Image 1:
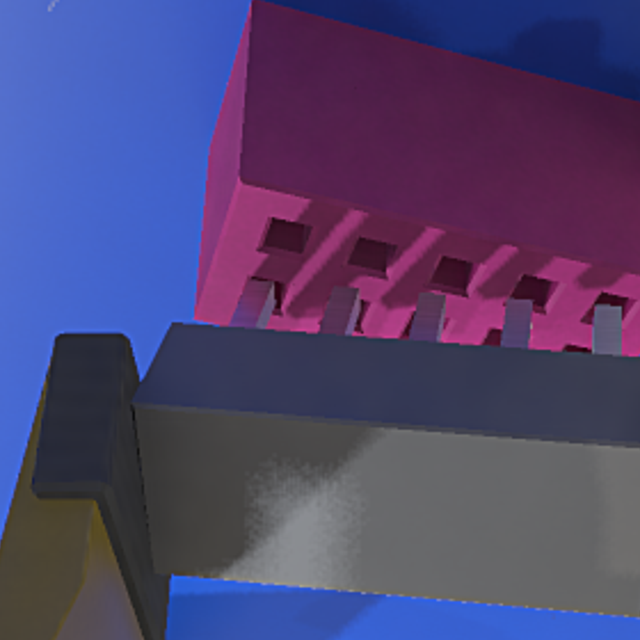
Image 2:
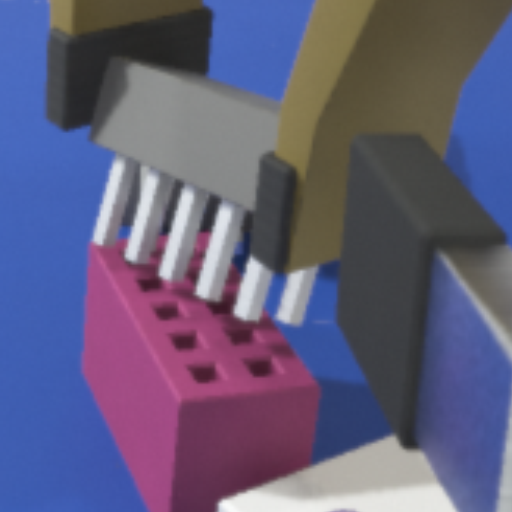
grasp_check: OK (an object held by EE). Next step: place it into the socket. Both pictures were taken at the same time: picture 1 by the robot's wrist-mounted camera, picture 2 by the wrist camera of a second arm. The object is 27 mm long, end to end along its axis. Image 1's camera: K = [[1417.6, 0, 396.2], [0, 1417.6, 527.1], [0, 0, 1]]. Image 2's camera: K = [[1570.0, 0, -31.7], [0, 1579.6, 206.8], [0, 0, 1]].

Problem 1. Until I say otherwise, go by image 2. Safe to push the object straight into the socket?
Not yet. Swing the object's rear end 10° left and 19° closer to the camera, pivoting on its leading end. Roll it 19° clockwise, as seen from its rear end. Shift the object 1.1 mm right. Then slide it straight in.
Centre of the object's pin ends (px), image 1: (431, 342)
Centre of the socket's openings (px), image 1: (440, 304)
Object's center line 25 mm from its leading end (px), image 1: (397, 499)
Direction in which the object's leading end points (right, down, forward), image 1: [0.13, -0.60, 0.79]
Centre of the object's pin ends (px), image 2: (191, 280)
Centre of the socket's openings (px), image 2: (196, 307)
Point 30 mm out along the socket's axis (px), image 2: (214, 115)
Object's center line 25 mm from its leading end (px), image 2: (240, 110)
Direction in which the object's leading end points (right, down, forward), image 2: [-0.25, 0.95, 0.18]
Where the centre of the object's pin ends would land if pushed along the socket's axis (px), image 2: (189, 306)
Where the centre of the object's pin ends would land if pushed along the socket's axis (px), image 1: (430, 308)
